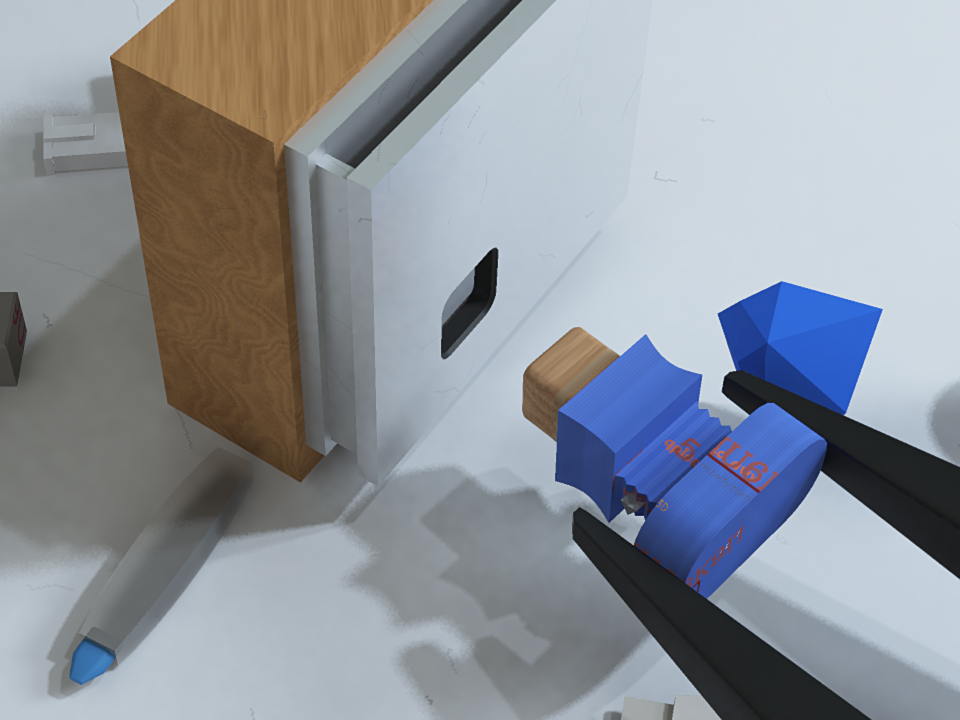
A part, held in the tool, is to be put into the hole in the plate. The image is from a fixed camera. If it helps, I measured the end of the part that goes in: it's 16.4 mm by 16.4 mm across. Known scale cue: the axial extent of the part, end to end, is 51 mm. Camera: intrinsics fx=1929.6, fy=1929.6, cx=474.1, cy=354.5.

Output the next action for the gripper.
Tilt the part's back end 8° up in the image and 6° away from the camera, pivoting on its tip. Shift the part 4.1 mm up in the image. Then push it straight in.
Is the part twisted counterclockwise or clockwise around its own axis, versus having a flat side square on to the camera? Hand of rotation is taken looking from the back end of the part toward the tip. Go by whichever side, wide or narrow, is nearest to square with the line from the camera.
Clockwise
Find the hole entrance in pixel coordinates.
(469, 303)
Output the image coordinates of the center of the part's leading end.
(549, 370)
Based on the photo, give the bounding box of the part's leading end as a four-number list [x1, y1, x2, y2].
[521, 323, 578, 417]
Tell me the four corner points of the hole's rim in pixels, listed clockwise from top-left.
(496, 245), (493, 303), (443, 361), (444, 303)
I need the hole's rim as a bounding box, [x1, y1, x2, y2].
[443, 245, 496, 361]
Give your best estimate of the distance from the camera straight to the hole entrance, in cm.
38.3 cm
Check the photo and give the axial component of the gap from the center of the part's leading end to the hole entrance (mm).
21.2 mm
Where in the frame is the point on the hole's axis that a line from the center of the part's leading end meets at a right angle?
(559, 352)
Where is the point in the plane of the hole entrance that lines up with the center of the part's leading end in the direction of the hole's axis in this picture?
(459, 321)
